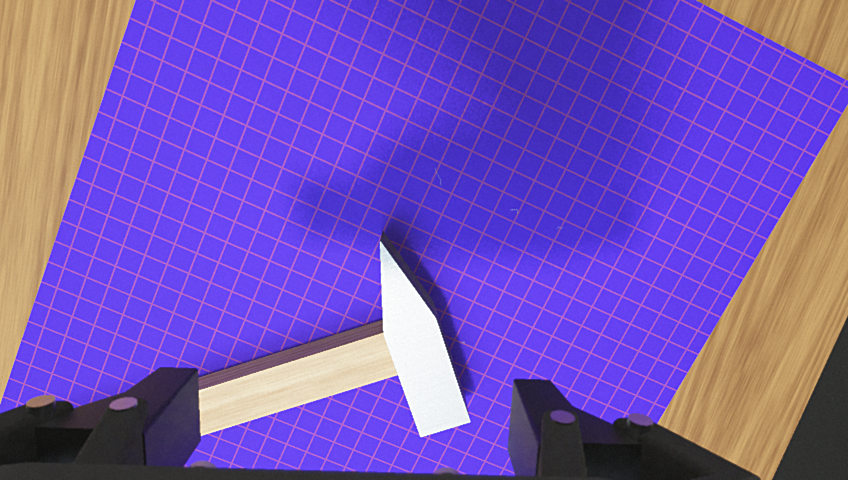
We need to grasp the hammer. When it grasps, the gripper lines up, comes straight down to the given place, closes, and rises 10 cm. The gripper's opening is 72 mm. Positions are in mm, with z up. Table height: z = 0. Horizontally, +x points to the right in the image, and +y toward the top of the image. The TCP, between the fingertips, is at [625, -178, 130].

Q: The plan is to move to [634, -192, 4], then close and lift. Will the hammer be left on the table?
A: No

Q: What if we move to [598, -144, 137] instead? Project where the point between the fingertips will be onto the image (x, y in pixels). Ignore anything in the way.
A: [215, 282]

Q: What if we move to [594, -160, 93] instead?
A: [258, 289]

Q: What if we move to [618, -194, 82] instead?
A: [349, 382]

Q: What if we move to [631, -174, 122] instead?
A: [381, 381]
